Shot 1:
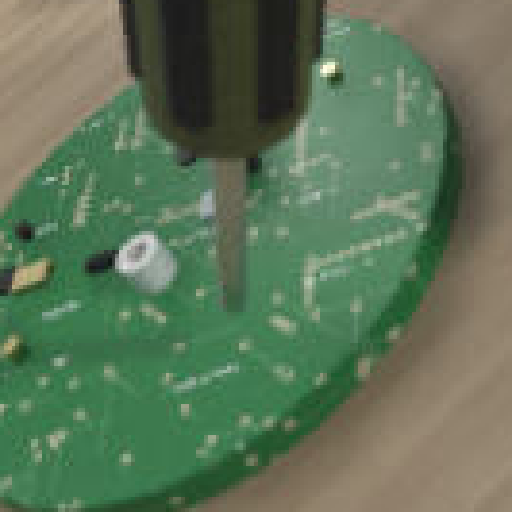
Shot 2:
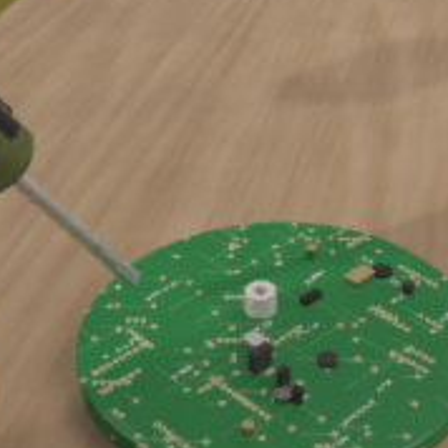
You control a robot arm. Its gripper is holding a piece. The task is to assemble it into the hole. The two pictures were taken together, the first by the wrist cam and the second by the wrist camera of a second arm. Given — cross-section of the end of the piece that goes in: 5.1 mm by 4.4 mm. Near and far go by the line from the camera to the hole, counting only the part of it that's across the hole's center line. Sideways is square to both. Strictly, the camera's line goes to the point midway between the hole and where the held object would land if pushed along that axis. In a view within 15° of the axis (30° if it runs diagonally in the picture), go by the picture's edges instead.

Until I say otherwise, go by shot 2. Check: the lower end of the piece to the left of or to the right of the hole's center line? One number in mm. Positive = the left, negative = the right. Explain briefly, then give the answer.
Leading end at (134, 280), hole at (260, 290)
Gap along the axis ≈ 4.4 mm
Pushed straight in, it lands at (135, 292)
Its miss has a component of 124.7 px to the left
Scale that way ≈ 3.34 px/mm
Offset = 124.7 / 3.34 = 37.3 mm
Answer: 37.3
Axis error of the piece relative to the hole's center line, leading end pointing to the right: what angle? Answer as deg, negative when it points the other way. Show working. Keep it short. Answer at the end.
Leading end at (134, 280)
50 mm back along its center line: (21, 181)
If it were straight, that would be at (121, 133)
The difference has a component of 100.5 px to the left
At about 3.76 px/mm, that's 100.5 / 3.76 = 26.7 mm
Its tail end leans asin(26.7 / 50) = 32° that way, so its leading end points to the right
Answer: 32
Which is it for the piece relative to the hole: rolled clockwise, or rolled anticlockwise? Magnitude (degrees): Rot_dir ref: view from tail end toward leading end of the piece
Can't tell exactly from this view: somewhere between 11° clockwise and 24° anticlockwise. A closer look or another angle would help.
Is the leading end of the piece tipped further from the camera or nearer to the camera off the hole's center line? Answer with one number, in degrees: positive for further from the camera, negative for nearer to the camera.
12
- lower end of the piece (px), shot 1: (232, 303)
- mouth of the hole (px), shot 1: (136, 252)
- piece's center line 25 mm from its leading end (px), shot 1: (230, 223)
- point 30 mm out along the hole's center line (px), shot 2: (258, 206)
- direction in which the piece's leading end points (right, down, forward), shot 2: [0.49, 0.61, 0.63]
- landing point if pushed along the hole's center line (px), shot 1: (246, 318)
